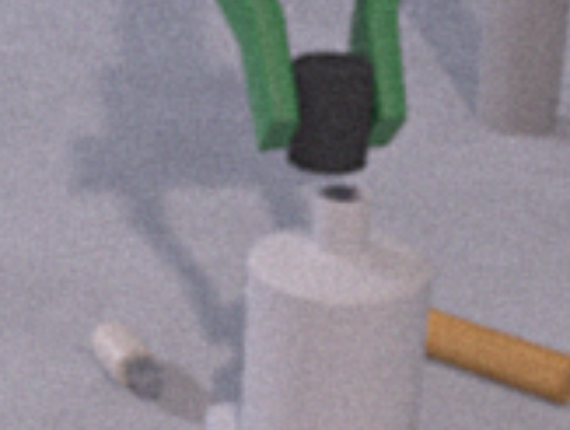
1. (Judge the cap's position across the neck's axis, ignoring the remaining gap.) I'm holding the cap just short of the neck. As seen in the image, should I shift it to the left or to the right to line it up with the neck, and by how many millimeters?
To the right, 4.7 mm

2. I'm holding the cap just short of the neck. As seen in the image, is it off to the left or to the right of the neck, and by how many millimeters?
To the left, 4.7 mm
